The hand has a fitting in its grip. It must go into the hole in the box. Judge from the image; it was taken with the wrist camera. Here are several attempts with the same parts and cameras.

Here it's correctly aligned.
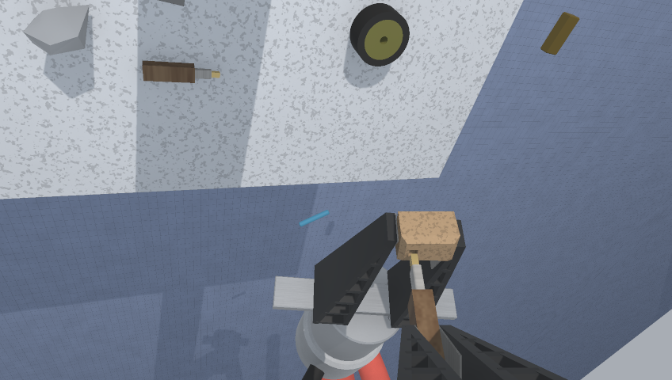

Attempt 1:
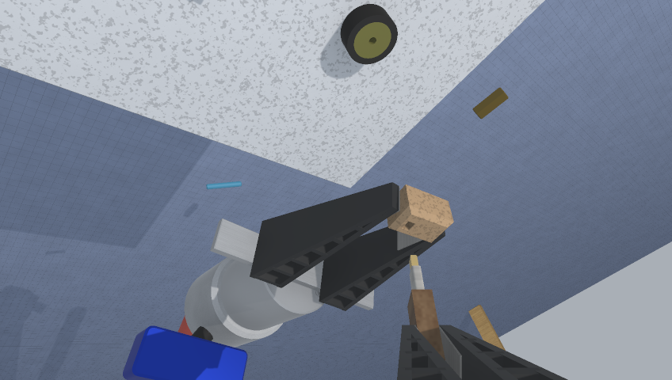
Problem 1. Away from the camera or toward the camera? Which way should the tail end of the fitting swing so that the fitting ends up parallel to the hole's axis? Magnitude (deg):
0°
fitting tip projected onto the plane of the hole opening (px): [408, 228]
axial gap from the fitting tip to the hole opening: 16.3 mm

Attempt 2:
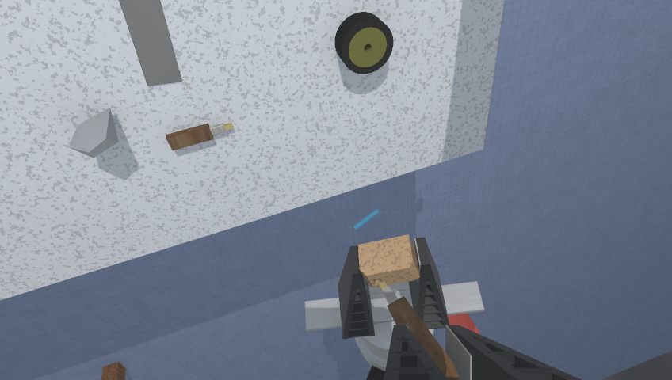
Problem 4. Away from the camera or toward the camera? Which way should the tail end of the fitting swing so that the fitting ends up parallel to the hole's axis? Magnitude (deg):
27° away
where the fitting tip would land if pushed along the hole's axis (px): [381, 275]
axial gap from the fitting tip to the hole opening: 4.9 mm

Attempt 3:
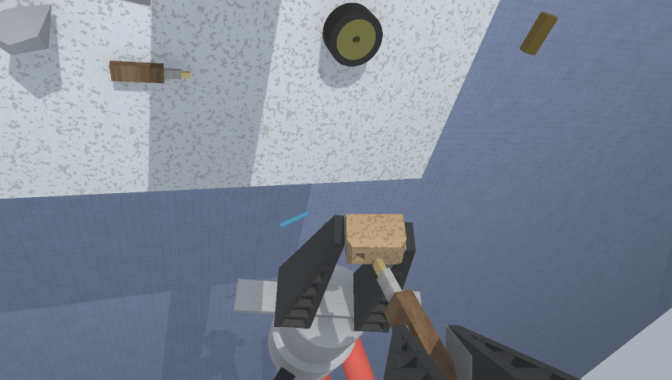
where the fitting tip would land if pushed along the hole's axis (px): [376, 259]
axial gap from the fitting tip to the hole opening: 0.8 mm

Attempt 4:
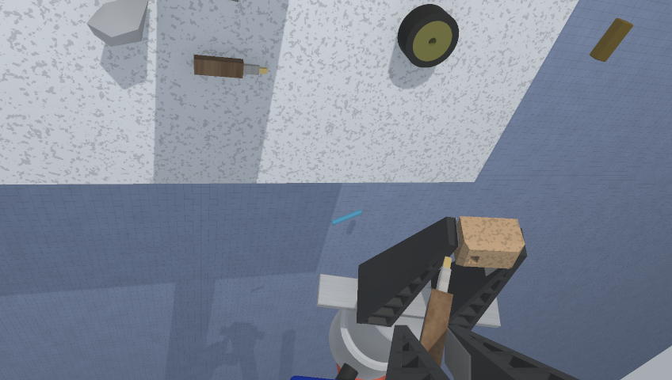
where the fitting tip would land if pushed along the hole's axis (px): [447, 257]
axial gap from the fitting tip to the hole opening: 1.0 mm
